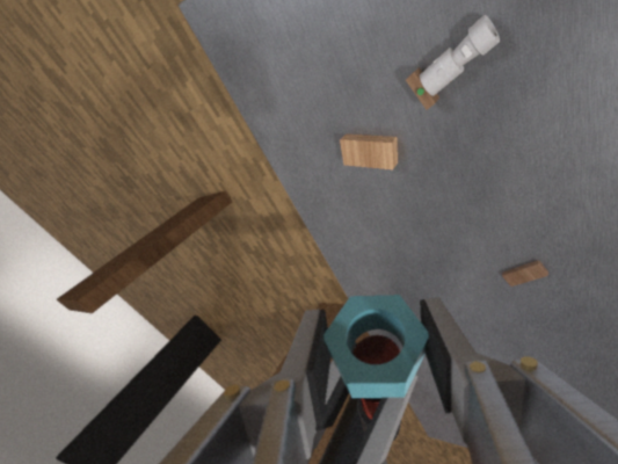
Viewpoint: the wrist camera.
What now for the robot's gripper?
It's lined up and straight, so push it straight on.

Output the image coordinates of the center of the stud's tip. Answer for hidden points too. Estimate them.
(377, 356)

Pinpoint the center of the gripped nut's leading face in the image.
(377, 354)

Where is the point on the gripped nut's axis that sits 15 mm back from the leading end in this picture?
(376, 340)

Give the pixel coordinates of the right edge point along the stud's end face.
(400, 355)

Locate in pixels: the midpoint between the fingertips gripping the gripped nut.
(374, 326)

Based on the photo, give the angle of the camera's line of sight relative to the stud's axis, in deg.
21.5

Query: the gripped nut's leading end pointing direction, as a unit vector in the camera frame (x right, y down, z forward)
[0.07, 0.61, 0.79]

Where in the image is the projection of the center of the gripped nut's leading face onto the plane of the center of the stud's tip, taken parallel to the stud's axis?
(377, 356)

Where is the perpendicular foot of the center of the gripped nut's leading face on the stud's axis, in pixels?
(376, 354)
